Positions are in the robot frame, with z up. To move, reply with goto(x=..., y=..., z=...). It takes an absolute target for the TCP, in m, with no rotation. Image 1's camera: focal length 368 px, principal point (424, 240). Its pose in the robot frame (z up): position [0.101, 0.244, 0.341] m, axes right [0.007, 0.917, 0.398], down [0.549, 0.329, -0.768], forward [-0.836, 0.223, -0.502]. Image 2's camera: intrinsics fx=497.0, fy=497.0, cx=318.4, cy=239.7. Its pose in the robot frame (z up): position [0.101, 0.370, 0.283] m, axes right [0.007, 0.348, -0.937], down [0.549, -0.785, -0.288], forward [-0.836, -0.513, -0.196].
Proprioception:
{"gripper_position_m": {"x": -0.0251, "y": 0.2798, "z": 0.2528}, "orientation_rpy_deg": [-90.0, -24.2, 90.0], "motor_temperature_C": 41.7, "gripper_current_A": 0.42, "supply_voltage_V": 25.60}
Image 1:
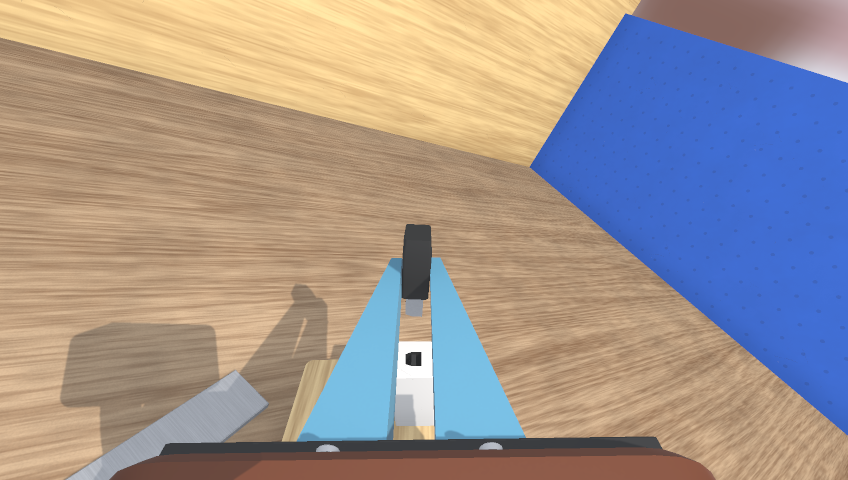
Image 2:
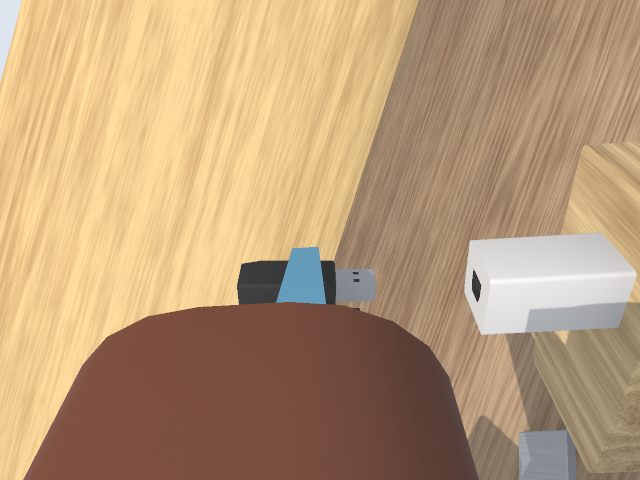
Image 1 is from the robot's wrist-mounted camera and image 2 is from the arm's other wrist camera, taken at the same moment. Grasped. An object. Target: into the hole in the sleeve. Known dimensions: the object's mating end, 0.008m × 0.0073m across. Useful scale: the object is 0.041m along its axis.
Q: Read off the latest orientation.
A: [-90.0, -24.2, 90.0]
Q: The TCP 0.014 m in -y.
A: goto(x=-0.0251, y=0.2658, z=0.2528)
